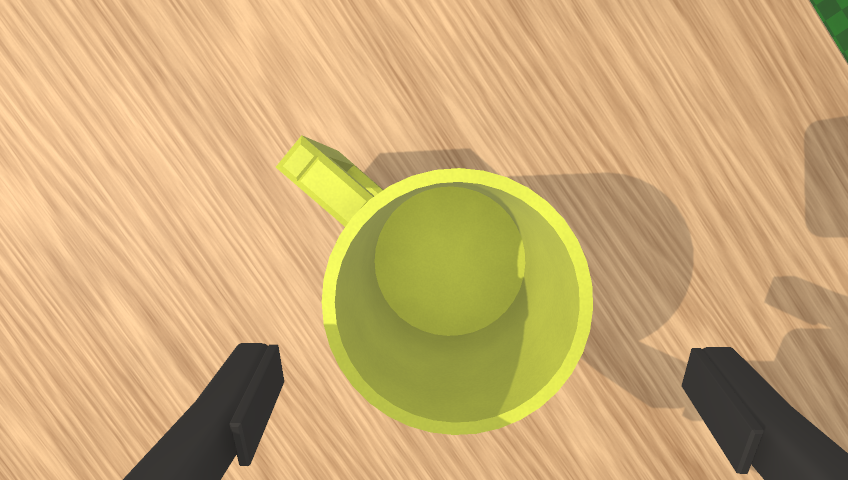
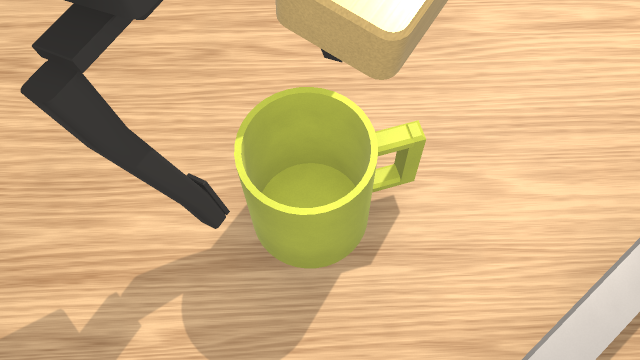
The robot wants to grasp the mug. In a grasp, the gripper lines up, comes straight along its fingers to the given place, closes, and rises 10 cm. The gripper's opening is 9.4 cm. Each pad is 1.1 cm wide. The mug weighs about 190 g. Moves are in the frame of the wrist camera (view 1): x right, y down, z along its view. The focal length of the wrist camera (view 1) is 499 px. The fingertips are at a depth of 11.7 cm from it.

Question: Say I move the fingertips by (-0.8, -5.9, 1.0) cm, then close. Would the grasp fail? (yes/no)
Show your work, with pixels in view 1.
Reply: Open fingertips: (264, 122) and (634, 120)
Their height above the table: 8.7 cm
Way in: clear.
Between the pads: nothing. They close 0.6 cm to the side of it.
Answer: yes
